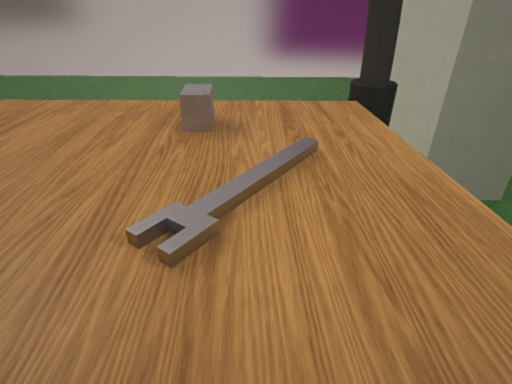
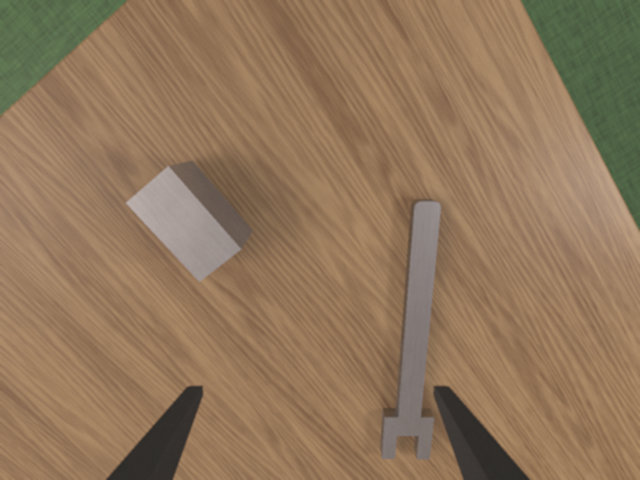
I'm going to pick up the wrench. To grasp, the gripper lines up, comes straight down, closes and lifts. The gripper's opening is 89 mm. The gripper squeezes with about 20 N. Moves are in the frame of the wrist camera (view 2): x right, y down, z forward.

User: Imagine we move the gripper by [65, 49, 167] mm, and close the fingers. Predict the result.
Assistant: The fingers miss it, and close on air.
